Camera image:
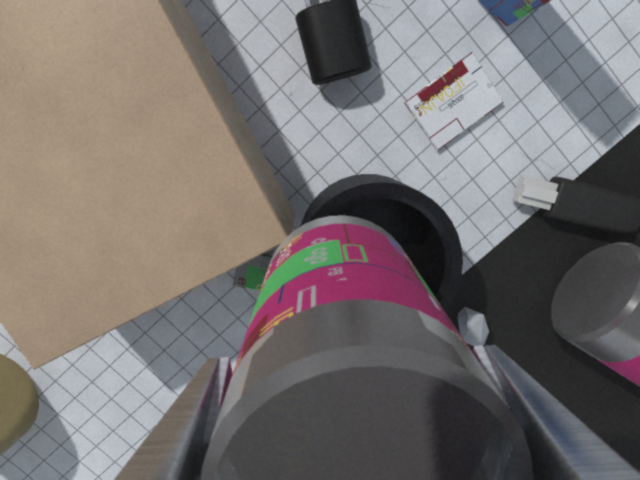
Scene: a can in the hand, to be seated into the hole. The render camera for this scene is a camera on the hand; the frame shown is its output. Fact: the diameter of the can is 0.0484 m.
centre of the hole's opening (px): (379, 266)
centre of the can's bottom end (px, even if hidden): (339, 285)
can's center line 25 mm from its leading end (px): (342, 314)
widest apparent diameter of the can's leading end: 133 px
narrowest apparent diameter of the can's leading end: 125 px
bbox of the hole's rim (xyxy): [311, 199, 446, 330]
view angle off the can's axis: 19 degrees
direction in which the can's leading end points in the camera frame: [-0.02, -0.25, 0.97]
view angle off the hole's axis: 17 degrees
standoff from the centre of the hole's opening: 18.4 mm
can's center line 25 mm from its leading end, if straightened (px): (343, 312)
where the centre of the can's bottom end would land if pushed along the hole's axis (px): (336, 271)

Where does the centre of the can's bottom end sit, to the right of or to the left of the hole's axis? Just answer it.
left

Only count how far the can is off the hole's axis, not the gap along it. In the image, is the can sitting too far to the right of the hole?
No

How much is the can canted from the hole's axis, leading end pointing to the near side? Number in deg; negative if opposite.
2

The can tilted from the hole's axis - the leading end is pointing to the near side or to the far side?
near side
